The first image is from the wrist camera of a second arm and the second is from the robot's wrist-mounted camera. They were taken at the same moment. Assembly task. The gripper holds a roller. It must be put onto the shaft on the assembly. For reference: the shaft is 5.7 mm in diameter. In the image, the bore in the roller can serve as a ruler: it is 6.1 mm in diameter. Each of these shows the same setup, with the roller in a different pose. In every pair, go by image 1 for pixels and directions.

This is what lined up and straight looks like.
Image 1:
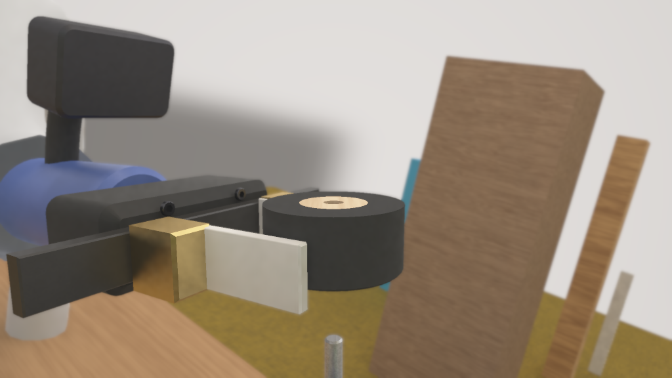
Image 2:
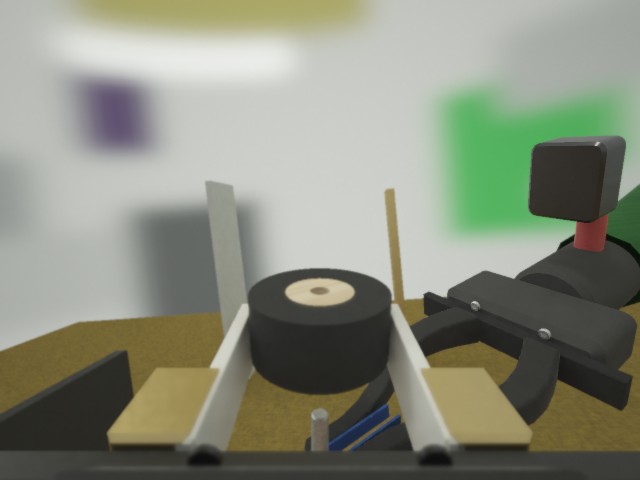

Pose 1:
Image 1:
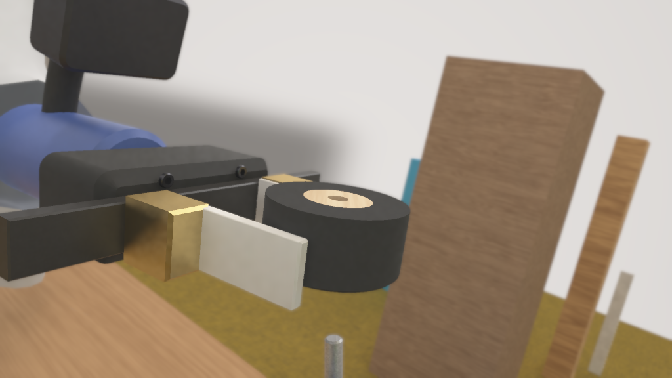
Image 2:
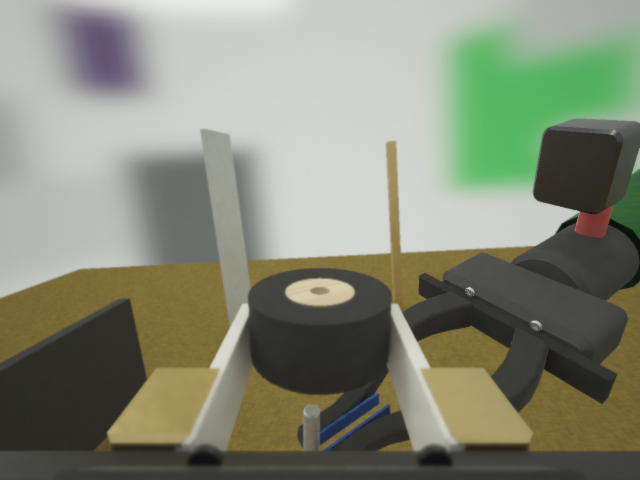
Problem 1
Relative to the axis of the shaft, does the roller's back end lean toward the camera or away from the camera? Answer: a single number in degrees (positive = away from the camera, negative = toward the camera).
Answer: -4

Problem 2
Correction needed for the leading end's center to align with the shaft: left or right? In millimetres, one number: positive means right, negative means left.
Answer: 1.3

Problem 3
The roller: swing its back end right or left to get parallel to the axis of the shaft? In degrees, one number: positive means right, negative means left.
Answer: -7

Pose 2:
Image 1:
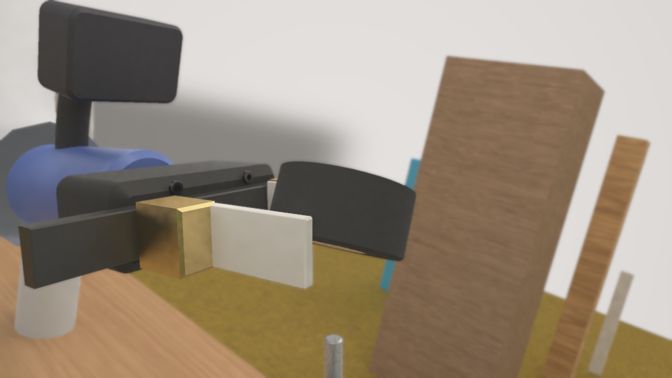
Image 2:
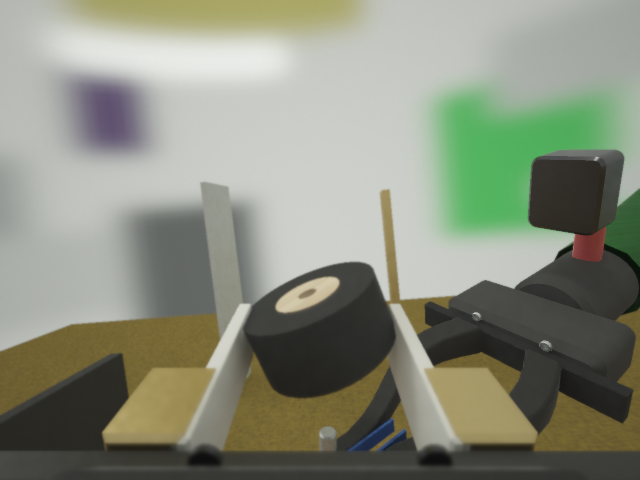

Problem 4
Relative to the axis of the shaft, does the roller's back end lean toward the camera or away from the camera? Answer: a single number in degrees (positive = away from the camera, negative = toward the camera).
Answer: 18

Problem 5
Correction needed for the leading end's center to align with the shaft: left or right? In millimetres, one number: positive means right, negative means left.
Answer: 0.0

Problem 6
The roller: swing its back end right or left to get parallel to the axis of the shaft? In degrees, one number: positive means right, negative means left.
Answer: -13

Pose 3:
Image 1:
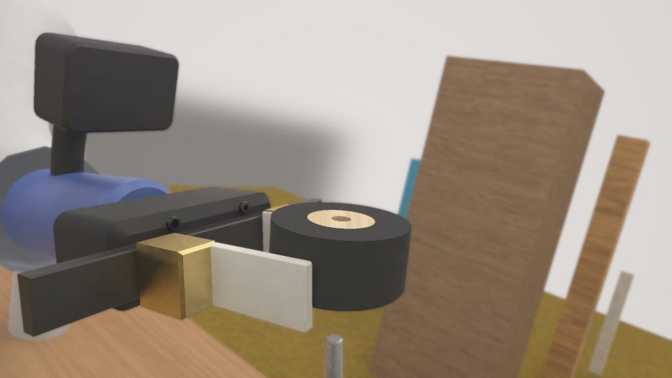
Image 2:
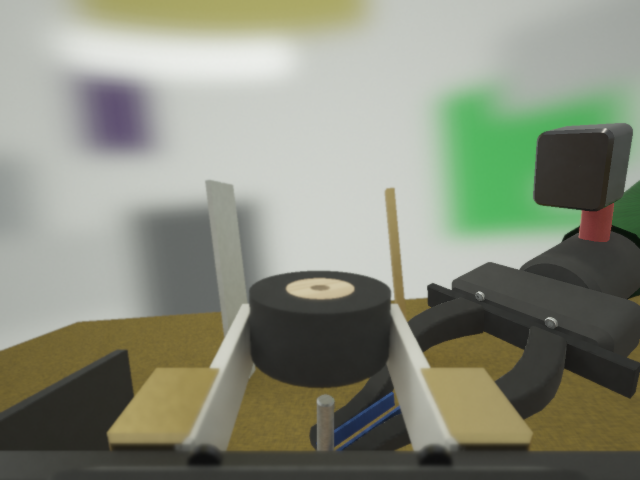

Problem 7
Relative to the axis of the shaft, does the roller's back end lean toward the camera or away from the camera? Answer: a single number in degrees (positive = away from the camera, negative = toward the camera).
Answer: -3

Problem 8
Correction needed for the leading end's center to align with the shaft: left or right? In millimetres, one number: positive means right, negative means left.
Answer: -0.8

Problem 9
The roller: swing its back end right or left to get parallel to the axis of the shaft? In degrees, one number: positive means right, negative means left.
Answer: -4
